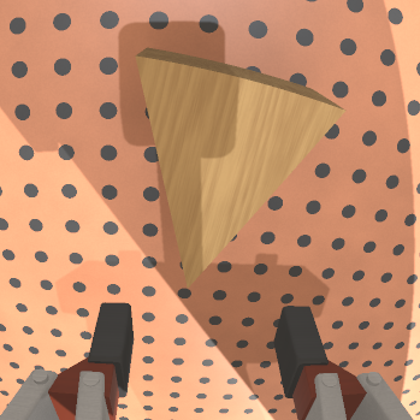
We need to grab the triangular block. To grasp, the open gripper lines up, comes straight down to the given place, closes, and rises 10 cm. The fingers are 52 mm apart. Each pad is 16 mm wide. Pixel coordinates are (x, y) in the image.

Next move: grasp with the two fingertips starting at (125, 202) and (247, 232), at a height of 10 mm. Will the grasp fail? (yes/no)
no
